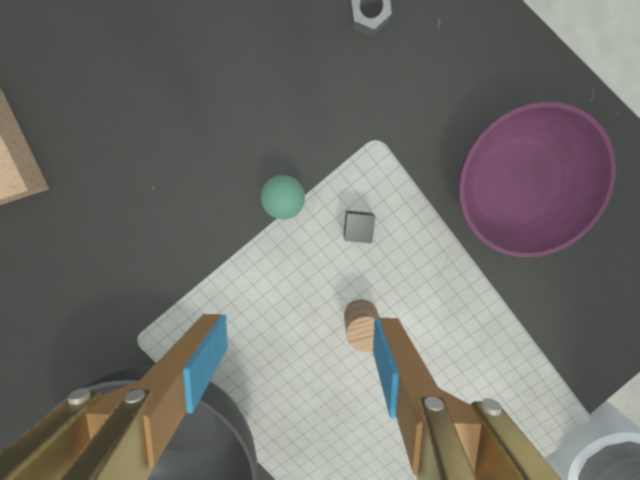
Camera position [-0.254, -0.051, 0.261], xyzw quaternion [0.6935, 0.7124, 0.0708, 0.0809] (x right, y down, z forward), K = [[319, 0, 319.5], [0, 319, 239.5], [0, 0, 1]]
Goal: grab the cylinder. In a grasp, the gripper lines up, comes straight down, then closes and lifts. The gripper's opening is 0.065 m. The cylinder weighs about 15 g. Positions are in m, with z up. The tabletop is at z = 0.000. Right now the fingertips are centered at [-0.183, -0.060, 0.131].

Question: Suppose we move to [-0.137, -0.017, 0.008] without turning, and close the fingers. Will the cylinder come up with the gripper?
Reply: Yes.
